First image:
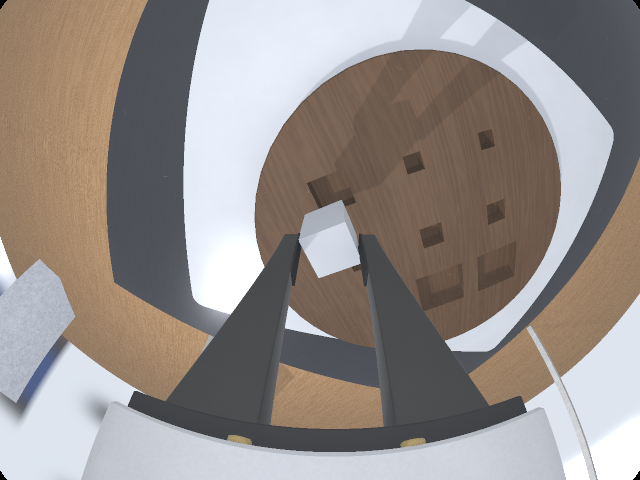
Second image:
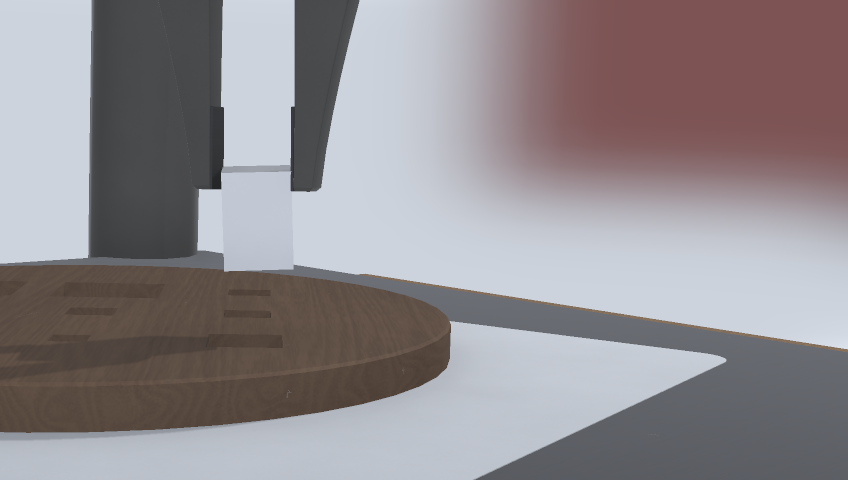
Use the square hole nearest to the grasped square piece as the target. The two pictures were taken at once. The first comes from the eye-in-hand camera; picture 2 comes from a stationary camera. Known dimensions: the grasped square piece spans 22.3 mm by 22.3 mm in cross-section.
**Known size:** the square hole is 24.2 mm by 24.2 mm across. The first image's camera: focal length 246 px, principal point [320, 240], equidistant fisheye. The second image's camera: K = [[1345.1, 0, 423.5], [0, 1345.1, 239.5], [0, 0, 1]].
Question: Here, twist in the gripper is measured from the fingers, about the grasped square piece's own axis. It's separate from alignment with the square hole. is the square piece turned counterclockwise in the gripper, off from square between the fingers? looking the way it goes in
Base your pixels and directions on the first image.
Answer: yes

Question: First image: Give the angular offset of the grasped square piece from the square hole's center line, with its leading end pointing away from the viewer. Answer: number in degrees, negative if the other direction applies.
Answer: 4

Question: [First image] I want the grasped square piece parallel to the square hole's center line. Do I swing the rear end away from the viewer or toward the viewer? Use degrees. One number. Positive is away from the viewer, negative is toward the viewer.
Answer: 4

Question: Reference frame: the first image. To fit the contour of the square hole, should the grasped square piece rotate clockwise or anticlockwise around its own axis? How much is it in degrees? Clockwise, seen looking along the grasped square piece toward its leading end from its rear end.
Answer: 0 degrees

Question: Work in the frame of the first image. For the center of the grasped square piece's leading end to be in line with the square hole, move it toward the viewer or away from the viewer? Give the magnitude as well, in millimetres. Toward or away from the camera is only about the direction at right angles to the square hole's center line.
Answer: 10.5 mm toward

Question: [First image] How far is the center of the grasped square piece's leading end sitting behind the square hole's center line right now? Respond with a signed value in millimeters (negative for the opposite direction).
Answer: 10.5

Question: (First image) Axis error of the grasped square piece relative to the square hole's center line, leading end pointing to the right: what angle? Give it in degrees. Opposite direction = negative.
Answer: -1

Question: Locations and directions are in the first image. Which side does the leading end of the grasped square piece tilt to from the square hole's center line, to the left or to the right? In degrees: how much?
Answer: 1 degree left
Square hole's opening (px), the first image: [331, 192]
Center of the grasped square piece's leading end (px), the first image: [330, 224]
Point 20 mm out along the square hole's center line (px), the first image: [330, 204]
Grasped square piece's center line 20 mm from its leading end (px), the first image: [331, 240]
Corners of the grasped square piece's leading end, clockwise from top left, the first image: [304, 214], [341, 199], [356, 233], [320, 247]
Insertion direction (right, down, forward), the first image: [0.07, -0.50, 0.86]
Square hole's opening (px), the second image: [244, 340]
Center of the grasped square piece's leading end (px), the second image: [259, 264]
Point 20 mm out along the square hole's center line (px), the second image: [246, 279]
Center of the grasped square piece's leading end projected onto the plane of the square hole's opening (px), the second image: [257, 335]
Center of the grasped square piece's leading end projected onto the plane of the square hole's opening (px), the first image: [331, 208]
